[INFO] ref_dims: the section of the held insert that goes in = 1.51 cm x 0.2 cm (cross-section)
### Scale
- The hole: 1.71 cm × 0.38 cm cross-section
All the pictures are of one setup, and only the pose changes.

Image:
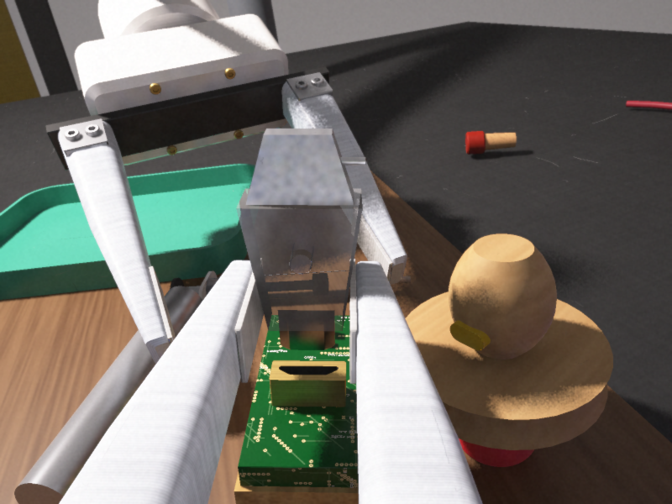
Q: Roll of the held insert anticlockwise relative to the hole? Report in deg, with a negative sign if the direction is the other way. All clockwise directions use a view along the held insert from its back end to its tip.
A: 0
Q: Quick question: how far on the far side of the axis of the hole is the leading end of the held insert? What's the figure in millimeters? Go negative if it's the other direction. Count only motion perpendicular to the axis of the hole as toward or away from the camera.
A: 0.0
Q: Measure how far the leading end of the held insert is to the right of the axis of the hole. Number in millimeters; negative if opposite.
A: 0.0
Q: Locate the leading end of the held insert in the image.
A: (307, 347)
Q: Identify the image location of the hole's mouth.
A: (308, 370)

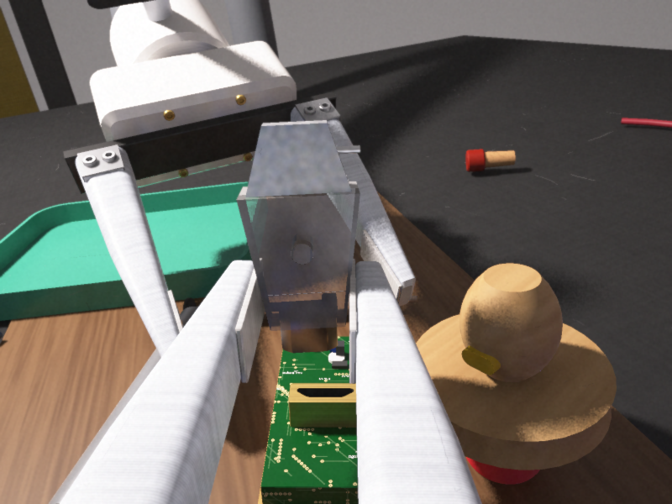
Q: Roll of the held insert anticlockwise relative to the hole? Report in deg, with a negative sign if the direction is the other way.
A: 3
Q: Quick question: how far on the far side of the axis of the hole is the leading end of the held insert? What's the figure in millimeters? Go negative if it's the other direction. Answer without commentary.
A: -4.2
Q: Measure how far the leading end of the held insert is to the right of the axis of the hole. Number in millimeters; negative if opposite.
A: -3.9
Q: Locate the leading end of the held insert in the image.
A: (310, 350)
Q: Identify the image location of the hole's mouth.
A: (325, 392)

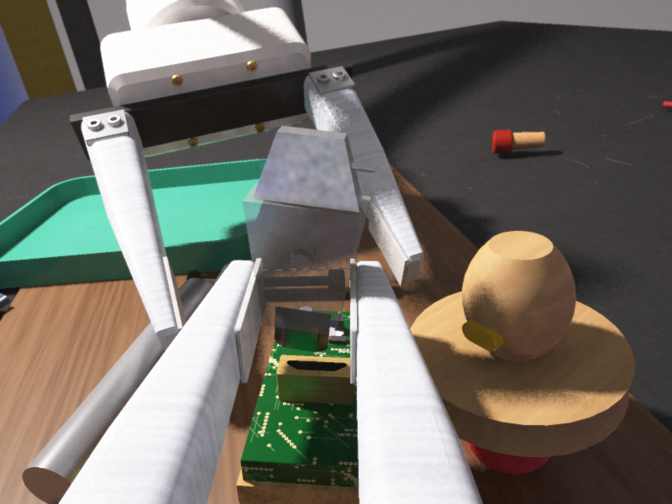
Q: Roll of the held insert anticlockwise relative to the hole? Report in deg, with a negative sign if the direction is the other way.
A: -4
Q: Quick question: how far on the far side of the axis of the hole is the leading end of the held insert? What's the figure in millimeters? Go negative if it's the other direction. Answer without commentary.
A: 2.0
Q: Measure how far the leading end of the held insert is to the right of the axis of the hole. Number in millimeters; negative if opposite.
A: -4.2
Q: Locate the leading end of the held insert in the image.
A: (300, 347)
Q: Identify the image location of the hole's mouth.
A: (316, 365)

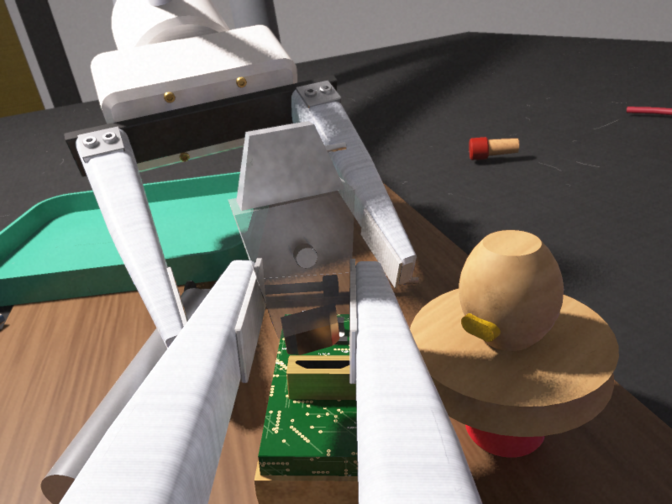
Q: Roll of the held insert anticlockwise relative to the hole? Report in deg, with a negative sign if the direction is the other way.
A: 19
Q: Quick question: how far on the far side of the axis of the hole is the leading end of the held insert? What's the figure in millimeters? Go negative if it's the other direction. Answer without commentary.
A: -6.0
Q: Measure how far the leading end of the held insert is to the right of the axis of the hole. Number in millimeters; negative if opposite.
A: -2.4
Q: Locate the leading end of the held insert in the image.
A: (314, 348)
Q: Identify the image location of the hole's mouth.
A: (323, 364)

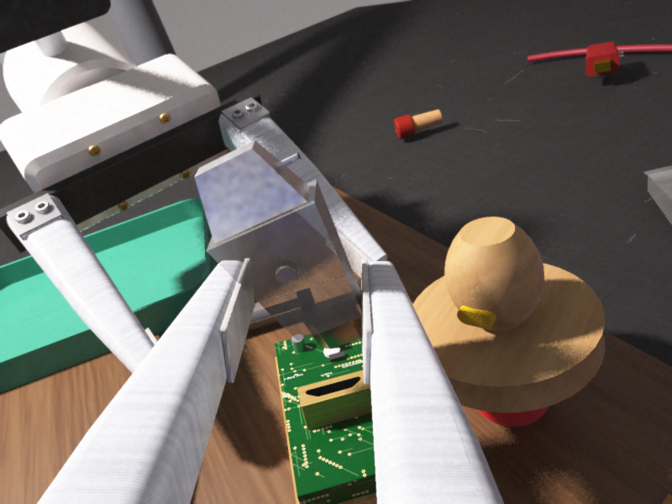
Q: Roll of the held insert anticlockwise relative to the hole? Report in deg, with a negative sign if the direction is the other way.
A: -12
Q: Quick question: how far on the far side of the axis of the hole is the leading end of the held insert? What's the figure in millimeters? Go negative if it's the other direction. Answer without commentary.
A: -1.7
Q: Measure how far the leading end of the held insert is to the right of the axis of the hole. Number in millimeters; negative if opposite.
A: 6.0
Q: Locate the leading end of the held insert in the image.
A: (345, 341)
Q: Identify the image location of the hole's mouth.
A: (333, 387)

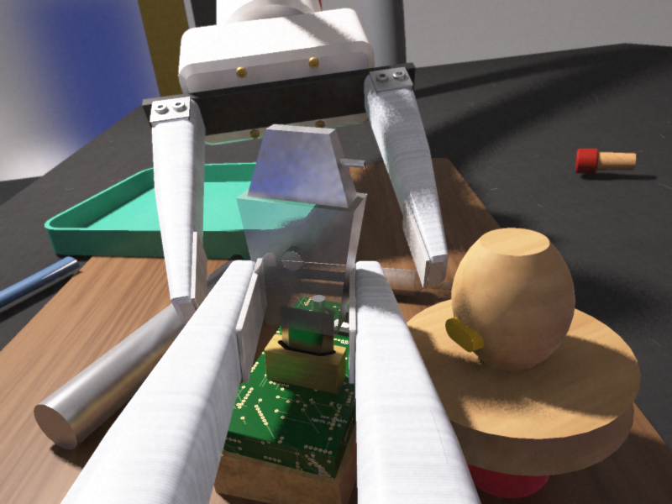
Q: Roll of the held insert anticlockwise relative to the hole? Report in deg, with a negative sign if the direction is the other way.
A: 0
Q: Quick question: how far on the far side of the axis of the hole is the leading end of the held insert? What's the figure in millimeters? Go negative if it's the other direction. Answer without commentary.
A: -0.1
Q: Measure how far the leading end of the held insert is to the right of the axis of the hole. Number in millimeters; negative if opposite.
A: 0.3
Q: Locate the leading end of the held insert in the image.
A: (306, 348)
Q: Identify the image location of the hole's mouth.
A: (305, 348)

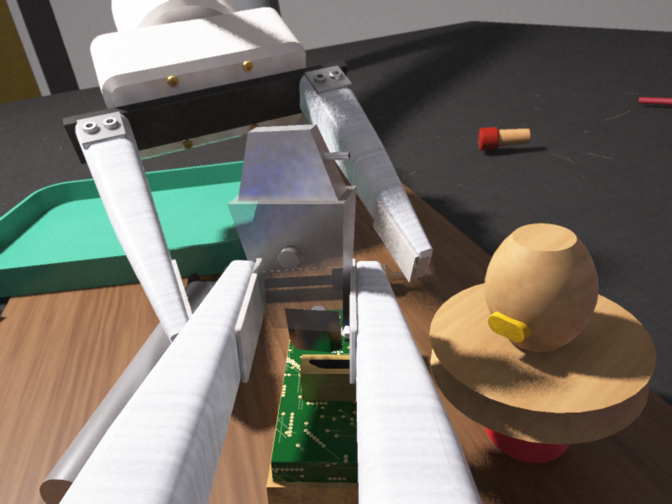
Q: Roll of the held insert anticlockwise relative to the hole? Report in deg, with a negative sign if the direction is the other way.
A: -14
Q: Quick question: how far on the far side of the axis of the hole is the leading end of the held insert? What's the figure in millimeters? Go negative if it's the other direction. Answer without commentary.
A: 0.6
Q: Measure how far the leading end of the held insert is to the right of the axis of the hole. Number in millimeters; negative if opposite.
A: -6.4
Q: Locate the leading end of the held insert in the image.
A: (315, 348)
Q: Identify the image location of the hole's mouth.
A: (339, 364)
